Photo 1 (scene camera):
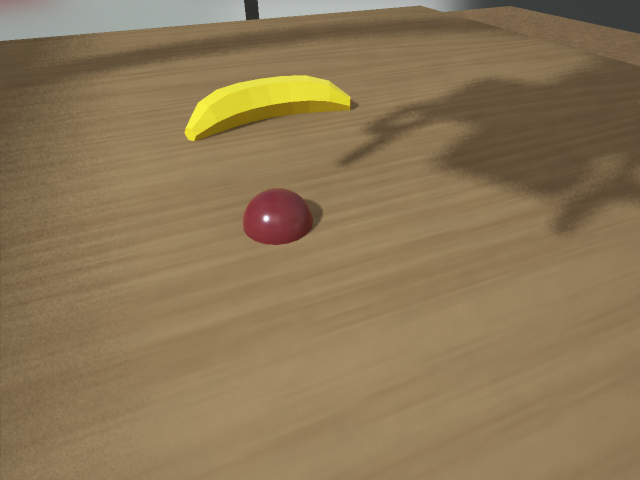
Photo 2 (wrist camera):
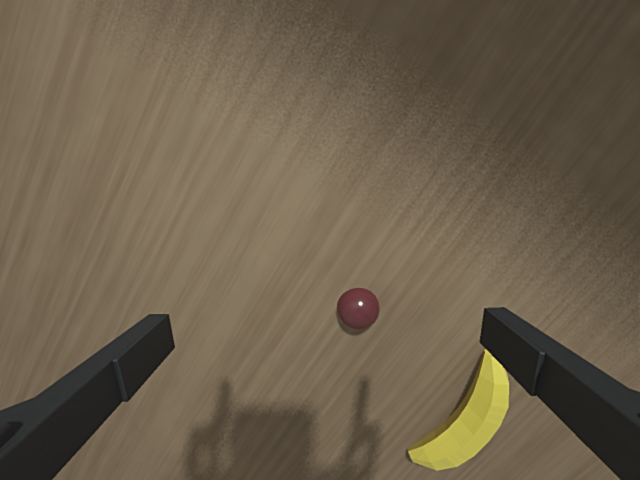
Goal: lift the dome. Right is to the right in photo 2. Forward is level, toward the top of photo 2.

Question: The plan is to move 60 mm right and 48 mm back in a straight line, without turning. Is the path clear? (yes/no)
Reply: yes
